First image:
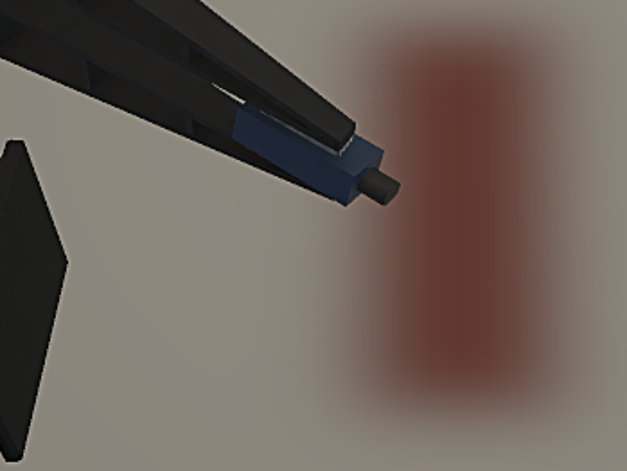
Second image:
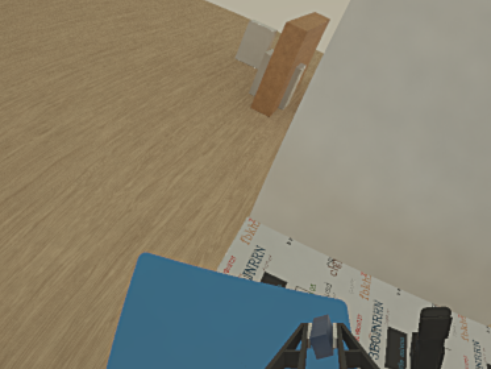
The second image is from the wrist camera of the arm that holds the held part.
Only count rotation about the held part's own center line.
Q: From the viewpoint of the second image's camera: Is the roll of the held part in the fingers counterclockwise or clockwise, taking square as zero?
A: Counterclockwise

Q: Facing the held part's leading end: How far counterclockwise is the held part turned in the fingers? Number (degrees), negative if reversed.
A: -17

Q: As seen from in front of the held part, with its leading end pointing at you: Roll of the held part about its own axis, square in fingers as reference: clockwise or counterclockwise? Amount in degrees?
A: 17° clockwise
